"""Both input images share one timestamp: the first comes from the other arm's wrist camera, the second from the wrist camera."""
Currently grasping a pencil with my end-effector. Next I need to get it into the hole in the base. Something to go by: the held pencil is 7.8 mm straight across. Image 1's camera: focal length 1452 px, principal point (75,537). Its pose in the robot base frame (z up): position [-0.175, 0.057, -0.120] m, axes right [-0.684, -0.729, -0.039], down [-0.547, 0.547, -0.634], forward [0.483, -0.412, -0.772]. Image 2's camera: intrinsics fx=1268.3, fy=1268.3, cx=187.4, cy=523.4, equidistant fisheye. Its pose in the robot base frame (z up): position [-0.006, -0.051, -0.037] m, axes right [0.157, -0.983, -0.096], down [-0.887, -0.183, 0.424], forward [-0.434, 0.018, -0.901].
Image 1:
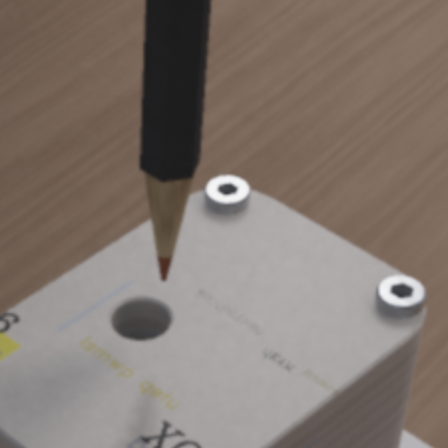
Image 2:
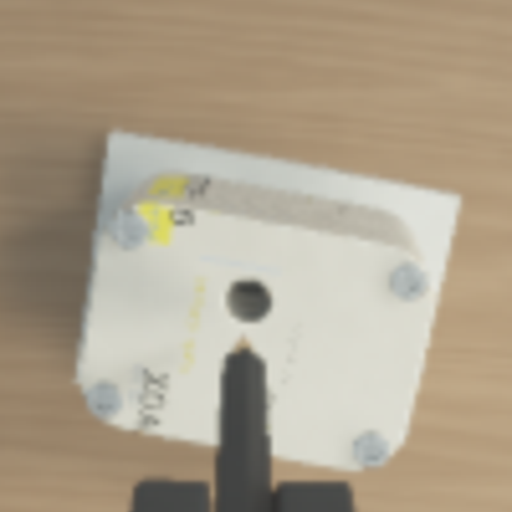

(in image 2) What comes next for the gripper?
Swing the pencil's back end 3 degrees to the left, pivoting on its leading end. Move the pencil 4.0 mm nearer to the camera. Then push it straight in.
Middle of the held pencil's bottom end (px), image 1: (163,279)
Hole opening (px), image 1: (140,318)
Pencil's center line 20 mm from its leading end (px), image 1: (170,150)
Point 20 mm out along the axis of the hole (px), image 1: (140,202)
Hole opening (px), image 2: (247,301)
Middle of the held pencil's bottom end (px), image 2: (243,337)
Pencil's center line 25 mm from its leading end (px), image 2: (243,383)
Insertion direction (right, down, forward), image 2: [0.10, -0.42, 0.90]
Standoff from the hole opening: 9.2 mm
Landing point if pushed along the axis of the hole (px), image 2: (246,322)
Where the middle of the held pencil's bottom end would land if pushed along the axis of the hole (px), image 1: (163,330)

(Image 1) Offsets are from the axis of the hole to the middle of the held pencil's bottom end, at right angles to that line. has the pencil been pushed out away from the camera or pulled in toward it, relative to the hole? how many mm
pulled in toward the camera, 2.5 mm

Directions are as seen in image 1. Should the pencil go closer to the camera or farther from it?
Farther

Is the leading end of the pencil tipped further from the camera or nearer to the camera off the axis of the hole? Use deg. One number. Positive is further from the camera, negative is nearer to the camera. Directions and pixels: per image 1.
-2

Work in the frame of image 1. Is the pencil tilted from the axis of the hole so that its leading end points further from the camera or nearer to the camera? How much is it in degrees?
Nearer, 2 degrees
